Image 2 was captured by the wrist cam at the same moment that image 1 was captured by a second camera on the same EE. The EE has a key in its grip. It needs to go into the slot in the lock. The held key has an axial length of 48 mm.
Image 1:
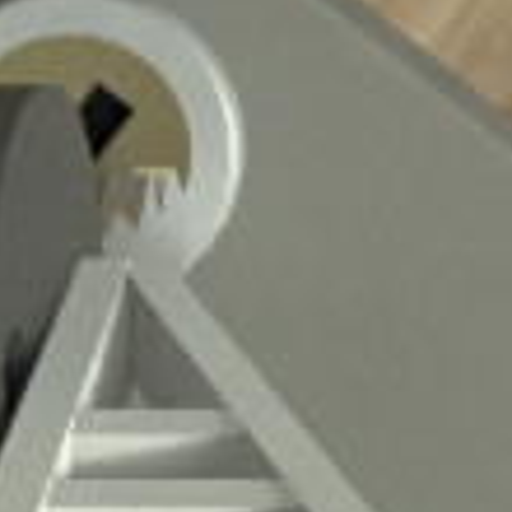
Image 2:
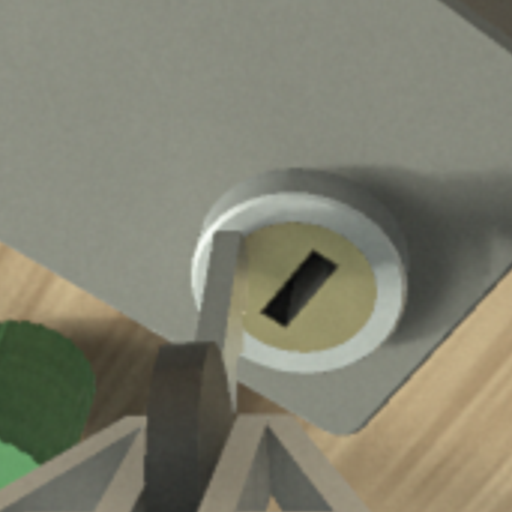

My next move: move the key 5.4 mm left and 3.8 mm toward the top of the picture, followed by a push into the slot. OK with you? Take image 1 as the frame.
Not yet. Tilt the key's rear end 3° right and 3° toward the top of the picture, pivoting on its leading end. Roll it 38° clockwise, as seen from its rear end. Then make that move, and push it straight in.
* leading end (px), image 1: (165, 217)
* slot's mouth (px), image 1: (72, 152)
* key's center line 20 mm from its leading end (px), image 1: (94, 276)
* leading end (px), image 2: (234, 255)
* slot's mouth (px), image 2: (299, 289)
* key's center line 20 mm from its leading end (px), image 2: (216, 378)
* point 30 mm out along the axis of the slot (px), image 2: (262, 506)
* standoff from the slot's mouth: 0.3 mm
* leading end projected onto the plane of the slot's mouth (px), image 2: (234, 253)
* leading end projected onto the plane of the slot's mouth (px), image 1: (166, 216)
